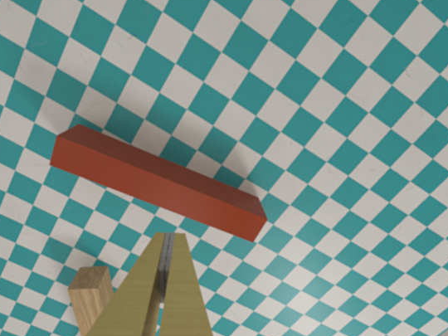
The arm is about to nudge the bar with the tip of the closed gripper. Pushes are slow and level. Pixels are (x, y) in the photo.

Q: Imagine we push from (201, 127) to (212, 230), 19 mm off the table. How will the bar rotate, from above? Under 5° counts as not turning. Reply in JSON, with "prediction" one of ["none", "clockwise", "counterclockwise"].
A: {"prediction": "clockwise"}
